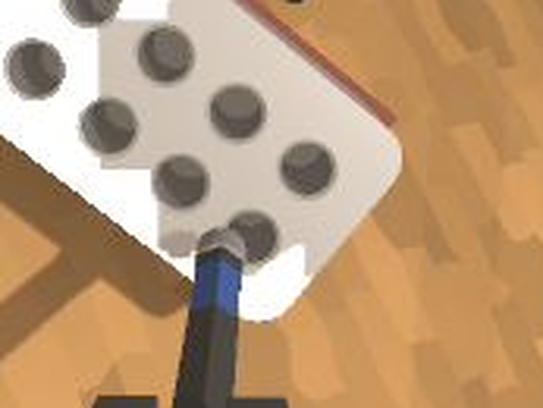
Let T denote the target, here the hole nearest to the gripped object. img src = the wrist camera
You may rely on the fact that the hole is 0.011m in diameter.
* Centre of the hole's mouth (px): (250, 239)
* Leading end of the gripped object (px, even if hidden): (221, 248)
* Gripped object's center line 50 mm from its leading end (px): (208, 356)
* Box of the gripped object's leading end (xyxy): [201, 230, 240, 267]
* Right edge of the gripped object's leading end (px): (240, 248)
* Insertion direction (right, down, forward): [-0.02, -0.23, 0.97]
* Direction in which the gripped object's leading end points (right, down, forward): [0.00, -0.34, 0.94]
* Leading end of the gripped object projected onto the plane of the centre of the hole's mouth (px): (222, 237)
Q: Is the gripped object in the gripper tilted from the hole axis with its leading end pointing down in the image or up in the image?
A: Up
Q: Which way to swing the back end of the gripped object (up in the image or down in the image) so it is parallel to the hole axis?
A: Up
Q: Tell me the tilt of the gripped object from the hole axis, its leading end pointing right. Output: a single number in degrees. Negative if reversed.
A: 1
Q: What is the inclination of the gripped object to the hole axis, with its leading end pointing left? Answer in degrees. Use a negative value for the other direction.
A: -1
